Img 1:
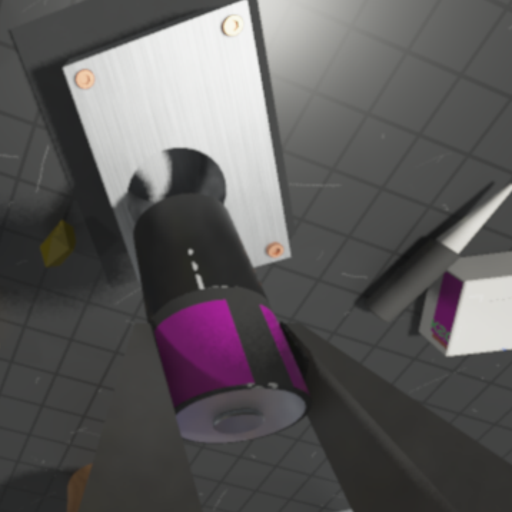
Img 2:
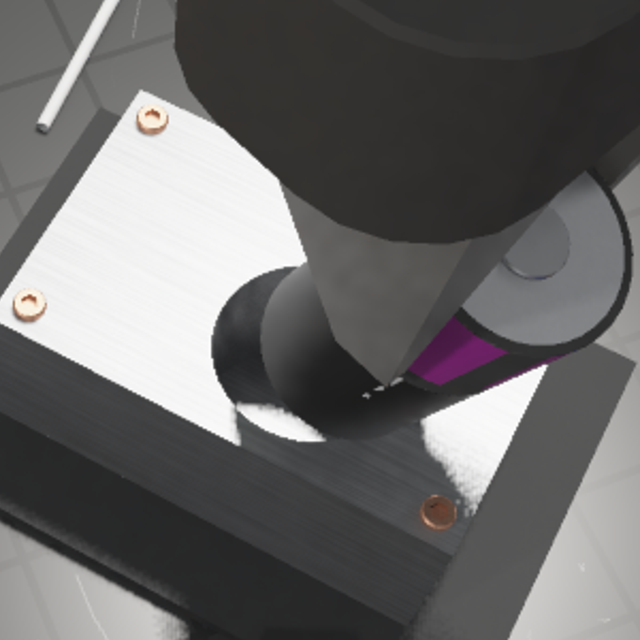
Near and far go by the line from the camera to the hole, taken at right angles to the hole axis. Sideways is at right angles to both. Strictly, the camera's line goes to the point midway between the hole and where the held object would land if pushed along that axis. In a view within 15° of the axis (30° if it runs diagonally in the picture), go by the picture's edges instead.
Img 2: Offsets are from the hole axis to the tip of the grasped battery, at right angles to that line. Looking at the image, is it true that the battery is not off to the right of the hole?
No

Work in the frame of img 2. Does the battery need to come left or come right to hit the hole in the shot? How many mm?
Left, 6.4 mm

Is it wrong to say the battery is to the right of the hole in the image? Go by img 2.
No

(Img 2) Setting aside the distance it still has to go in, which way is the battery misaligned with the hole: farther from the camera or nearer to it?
Nearer

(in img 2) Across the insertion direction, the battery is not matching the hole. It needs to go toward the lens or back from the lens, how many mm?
Back from the lens, 3.7 mm.

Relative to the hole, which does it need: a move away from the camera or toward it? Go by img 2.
away

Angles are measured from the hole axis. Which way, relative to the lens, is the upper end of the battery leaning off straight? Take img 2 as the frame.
Toward the lens

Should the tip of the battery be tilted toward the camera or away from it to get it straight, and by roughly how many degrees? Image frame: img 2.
Toward the camera, 7°

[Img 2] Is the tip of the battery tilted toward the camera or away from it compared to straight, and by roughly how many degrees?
Away from the camera, 7°

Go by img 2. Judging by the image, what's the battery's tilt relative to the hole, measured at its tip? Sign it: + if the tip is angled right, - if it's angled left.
-17°

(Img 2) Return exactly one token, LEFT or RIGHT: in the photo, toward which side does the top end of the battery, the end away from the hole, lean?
RIGHT

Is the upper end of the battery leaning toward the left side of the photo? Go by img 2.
No
